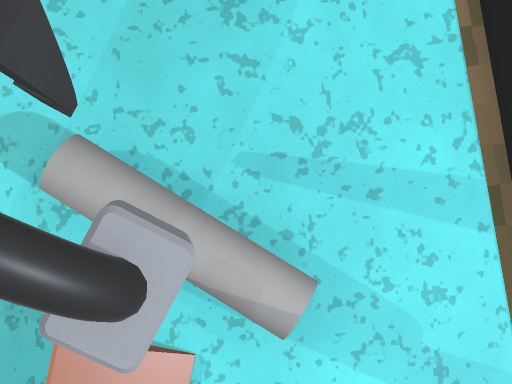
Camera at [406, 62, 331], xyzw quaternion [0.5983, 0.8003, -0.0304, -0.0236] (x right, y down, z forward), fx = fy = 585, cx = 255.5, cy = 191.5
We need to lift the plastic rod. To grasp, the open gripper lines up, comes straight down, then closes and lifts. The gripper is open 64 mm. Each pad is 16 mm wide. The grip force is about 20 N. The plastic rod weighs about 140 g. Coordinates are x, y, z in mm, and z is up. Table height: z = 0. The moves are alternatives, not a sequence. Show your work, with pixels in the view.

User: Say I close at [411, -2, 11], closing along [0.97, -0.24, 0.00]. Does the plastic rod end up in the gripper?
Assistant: Open fingertips: [110, 261] and [171, 161]
Their height above the table: 11 mm
Way in: clear.
The fingers overlap it by 25 mm from their tips.
Width at the pads: 35 mm
Once gripped, the pads press on it head-on.
Weight: about 140 g
Center of mass: [179, 235], 26 mm horizontally from the middle of where it's gripped
The pads can hold that.
Answer: Yes

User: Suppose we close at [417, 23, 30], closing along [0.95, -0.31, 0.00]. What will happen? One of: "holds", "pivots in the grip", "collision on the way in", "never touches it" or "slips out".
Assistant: Open fingertips: [140, 287] and [211, 184]
Their height above the table: 30 mm
Way in: clear.
The fingers overlap it by 6 mm from their tips.
They meet a corner or a slope.
That's too steep for friction to hold.
Answer: slips out

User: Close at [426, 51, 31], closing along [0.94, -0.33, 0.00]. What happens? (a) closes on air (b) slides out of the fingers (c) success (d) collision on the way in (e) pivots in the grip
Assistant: Open fingertips: [186, 320] and [260, 217]
Their height above the table: 31 mm
Way in: clear.
The fingers overlap it by 5 mm from their tips.
They meet a corner or a slope.
That's too steep for friction to hold.
Answer: b

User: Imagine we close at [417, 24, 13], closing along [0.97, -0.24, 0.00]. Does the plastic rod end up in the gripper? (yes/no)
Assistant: Open fingertips: [151, 286] and [212, 184]
Their height above the table: 13 mm
Way in: clear.
The fingers overlap it by 23 mm from their tips.
Width at the pads: 35 mm
Once gripped, the pads press on it head-on.
Weight: about 140 g
Center of mass: [179, 235], 1 mm horizontally from the middle of where it's gripped
The pads can hold that.
Answer: yes
